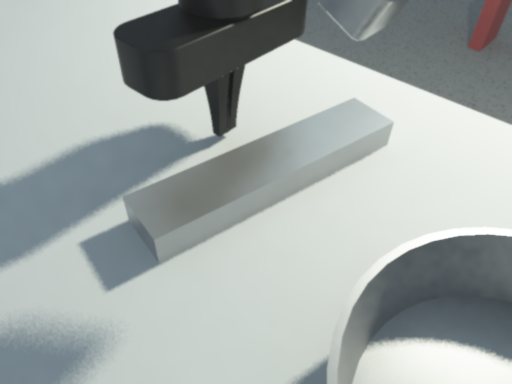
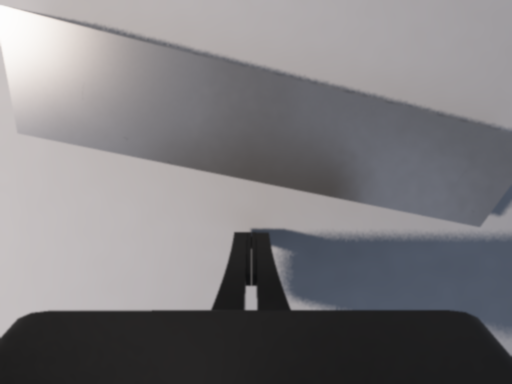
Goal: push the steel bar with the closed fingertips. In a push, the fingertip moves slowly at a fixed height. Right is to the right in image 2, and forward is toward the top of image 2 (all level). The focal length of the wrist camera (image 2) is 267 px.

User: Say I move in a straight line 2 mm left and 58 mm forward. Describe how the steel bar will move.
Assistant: It slides, and turns clockwise by about 15° (seen from above).
